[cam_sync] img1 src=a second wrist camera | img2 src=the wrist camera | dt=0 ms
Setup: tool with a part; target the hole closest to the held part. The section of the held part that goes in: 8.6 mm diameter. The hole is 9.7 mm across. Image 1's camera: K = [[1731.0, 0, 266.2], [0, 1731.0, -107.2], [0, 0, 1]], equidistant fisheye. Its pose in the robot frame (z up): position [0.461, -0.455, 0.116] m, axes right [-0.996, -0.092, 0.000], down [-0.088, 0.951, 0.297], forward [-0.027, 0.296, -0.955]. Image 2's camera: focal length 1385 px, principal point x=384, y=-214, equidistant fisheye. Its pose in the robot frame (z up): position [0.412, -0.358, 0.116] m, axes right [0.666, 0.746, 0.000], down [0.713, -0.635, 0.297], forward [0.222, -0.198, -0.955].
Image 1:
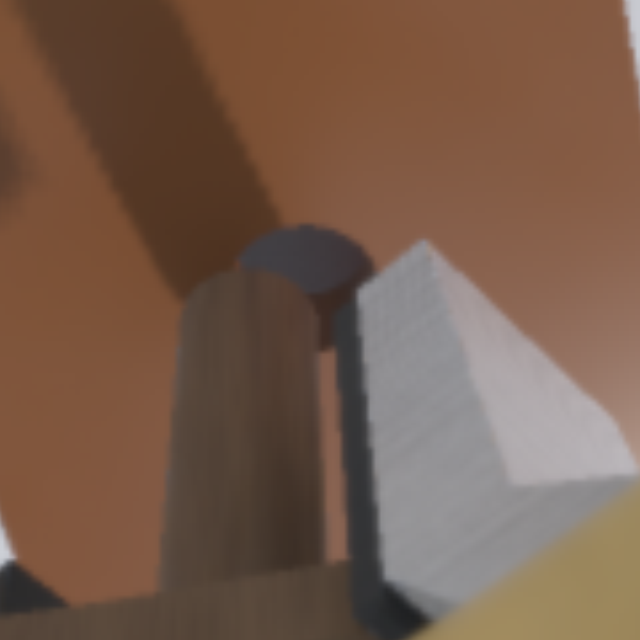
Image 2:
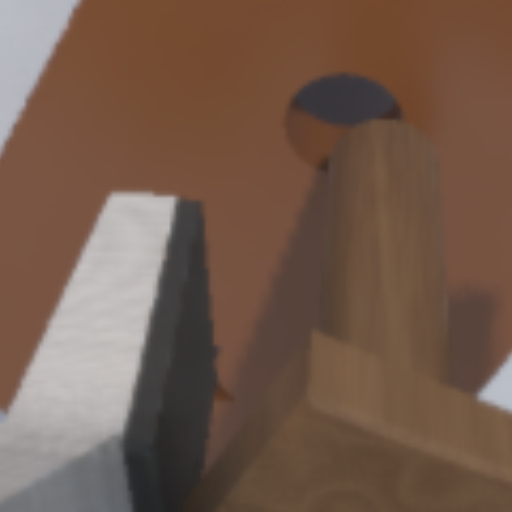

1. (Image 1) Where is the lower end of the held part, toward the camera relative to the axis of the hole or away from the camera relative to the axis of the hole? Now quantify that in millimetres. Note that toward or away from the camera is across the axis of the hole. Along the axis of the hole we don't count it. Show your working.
Image 1: tip at x=248, y=321, hole at x=304, y=291
Image 2: tip at x=383, y=160, hole at x=344, y=125
Let g be the gap along the axis, d the offset away from image 1's camera, and s the offset to the right in image 1
s ≈ -3.6 mm
In image 1 it looks 1.8 mm out along the axis: 0.51 g + 0.86 d + 0.03 s = 1.8
In image 2 it looks 2.7 mm out along the axis: 0.52 g - 0.66 d - 0.54 s = 2.7
Solving: g = 2.4 mm, d = 0.8 mm
Answer: away, 0.8 mm

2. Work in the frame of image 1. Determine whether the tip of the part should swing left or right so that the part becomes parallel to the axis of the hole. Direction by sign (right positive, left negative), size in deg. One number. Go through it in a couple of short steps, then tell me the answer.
Tip at x=248, y=321
20 mm back along its center line: x=244, y=516
If it were straight, that would be at x=244, y=516
The difference has a component of 0.0 px left
At about 19.0 px/mm, that's 0.0 / 19.0 = 0.0 mm
Its tail end leans asin(0.0 / 20) = 0° that way
Answer: 0

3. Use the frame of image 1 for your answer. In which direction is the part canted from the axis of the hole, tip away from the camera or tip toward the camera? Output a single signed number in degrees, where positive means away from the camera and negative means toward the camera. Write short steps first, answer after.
If it were straight, the part would be seen about 31° from end-on
It's seen about 31° from end-on
Its tail end leans 31 - 31 = 0°
Answer: 0
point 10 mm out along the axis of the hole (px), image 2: x=340, y=194
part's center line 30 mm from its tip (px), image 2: x=383, y=419
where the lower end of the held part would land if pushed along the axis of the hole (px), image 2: x=383, y=144
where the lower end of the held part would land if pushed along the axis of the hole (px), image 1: x=248, y=302

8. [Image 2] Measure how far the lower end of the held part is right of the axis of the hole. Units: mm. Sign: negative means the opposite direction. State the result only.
3.2

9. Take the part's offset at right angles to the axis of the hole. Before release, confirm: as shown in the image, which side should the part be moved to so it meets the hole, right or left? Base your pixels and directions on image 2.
Left
